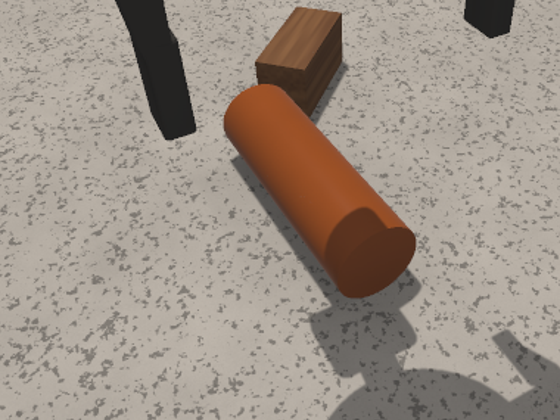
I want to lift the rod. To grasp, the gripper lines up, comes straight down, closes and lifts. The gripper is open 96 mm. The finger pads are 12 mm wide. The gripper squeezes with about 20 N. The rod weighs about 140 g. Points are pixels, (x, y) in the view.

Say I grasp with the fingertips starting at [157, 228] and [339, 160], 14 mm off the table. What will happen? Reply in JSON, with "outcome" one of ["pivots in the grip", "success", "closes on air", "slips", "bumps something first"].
{"outcome": "success"}
